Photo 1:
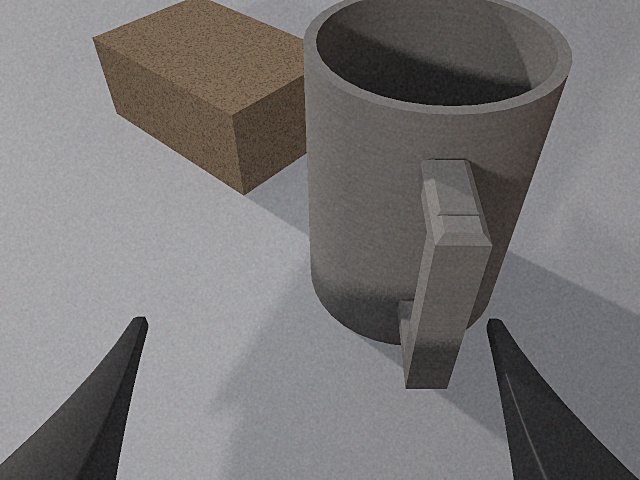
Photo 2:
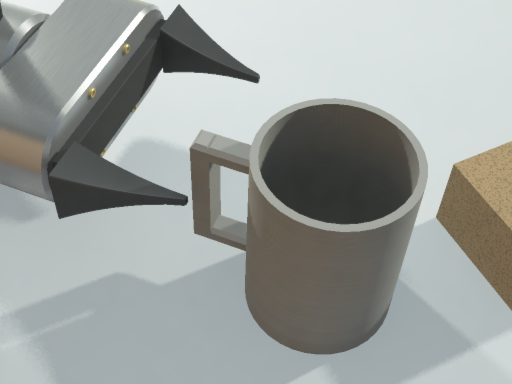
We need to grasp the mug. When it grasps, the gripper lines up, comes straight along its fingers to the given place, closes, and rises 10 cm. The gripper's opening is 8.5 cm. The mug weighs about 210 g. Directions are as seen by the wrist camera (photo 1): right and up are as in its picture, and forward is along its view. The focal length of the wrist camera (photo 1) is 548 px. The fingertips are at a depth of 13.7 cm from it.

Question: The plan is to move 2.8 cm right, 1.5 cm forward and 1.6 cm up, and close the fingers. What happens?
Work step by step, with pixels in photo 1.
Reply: Open fingertips: [263, 254] and [571, 256]
Their height above the table: 5.3 cm
Way in: clear.
The fingers overlap it by 2.3 cm from their tips.
Width at the pads: 1.1 cm
Once gripped, the pads press on it head-on.
Weight: about 210 g
Center of mass: [414, 202]
The pads can hold that.
Answer: It's held firmly, and lifts cleanly.

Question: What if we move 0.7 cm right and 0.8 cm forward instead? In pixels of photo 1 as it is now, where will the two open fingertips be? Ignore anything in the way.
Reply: [182, 316] and [503, 317]

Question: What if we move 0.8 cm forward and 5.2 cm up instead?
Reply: [156, 121] and [478, 121]

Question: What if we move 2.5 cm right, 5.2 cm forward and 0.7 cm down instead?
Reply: [265, 319] and [513, 321]
